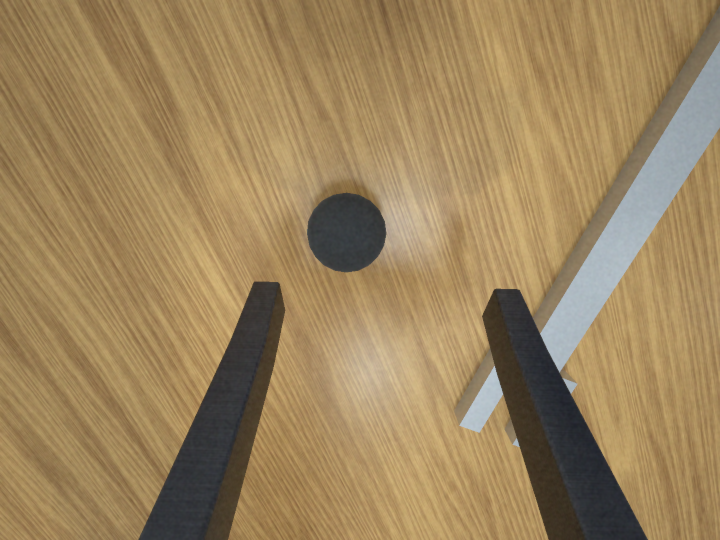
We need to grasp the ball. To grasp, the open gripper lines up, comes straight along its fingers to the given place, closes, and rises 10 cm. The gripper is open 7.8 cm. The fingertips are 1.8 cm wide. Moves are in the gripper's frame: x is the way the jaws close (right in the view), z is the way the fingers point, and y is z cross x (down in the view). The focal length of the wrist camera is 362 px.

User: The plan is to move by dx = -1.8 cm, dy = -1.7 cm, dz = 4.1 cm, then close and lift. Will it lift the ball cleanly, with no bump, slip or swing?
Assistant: No

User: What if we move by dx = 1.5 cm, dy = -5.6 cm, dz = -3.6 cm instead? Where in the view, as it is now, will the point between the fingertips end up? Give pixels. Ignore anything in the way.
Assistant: [486, 269]

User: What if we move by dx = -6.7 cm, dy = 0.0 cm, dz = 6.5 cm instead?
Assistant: [249, 194]
